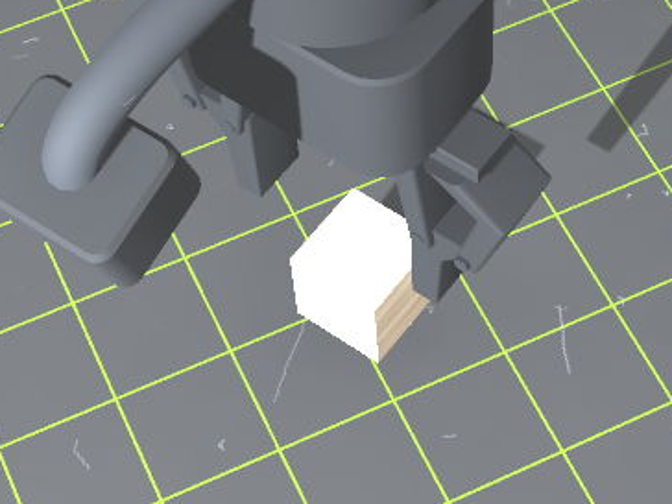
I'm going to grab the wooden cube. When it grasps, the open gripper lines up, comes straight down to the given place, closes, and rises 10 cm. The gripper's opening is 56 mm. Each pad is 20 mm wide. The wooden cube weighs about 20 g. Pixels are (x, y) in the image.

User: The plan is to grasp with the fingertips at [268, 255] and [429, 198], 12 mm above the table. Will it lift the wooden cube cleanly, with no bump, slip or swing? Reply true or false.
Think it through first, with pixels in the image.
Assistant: Way in: clear.
The fingers overlap it by 20 mm from their tips.
They meet a corner or a slope.
That's too steep for friction to hold.
Answer: false
